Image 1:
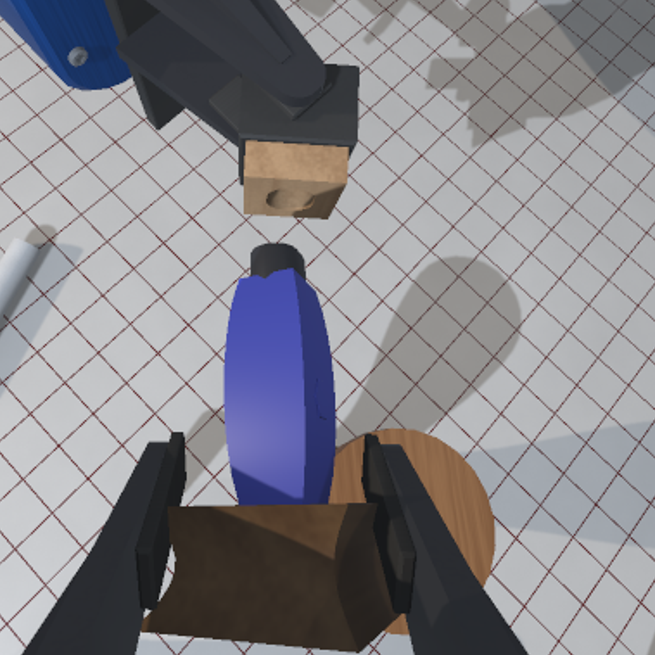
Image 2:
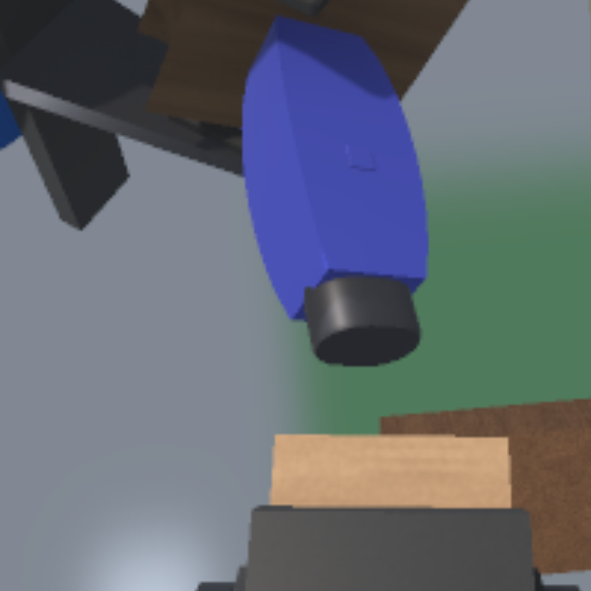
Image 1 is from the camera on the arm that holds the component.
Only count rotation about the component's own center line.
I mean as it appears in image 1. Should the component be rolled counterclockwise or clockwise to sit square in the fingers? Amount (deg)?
Clockwise, 24°

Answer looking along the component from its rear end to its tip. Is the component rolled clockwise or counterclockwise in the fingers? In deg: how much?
Counterclockwise, 24°
